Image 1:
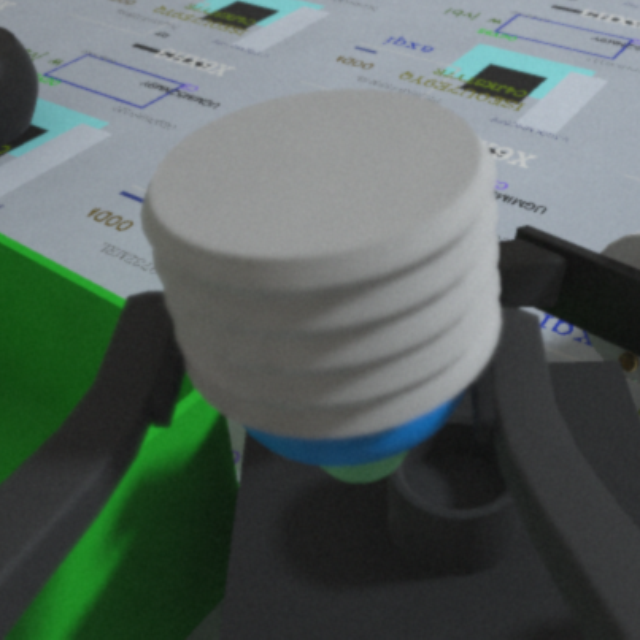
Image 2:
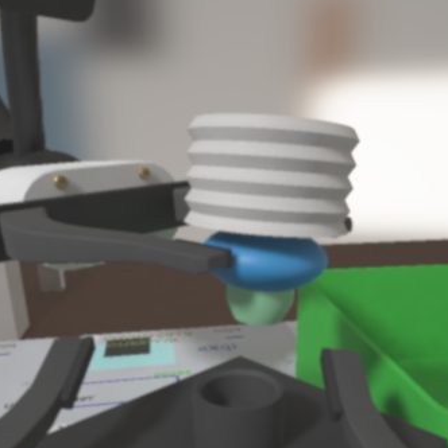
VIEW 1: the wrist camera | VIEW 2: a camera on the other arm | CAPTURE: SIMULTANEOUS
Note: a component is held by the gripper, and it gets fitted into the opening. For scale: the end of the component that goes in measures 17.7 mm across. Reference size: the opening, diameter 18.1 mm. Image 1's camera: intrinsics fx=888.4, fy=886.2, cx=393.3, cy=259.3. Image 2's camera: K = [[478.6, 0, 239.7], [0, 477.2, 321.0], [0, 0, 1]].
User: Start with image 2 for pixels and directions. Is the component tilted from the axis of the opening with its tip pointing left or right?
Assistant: Left

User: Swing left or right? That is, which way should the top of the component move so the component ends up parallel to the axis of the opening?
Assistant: Left

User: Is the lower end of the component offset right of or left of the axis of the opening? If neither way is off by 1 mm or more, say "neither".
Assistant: Right

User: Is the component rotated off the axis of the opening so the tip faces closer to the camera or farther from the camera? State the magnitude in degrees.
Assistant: Closer, 3°

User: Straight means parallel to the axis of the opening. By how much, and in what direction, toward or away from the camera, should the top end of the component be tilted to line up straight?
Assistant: 3° toward the camera

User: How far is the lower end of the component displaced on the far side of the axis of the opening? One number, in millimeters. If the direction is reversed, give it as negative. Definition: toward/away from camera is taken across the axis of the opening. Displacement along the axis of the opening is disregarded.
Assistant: +16.0

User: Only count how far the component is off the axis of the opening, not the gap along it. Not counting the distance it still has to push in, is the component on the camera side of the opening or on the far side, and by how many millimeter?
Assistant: On the far side, 16.0 mm.
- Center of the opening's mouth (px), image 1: (457, 460)
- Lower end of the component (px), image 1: (363, 448)
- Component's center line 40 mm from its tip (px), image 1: (325, 221)
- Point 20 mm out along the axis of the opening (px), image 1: (462, 371)
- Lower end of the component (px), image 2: (257, 318)
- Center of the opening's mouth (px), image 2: (238, 387)
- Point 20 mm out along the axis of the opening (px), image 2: (237, 309)
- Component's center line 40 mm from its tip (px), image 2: (271, 161)
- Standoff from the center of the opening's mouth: 12.3 mm
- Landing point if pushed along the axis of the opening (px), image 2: (257, 359)
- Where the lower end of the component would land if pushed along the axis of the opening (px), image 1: (365, 501)
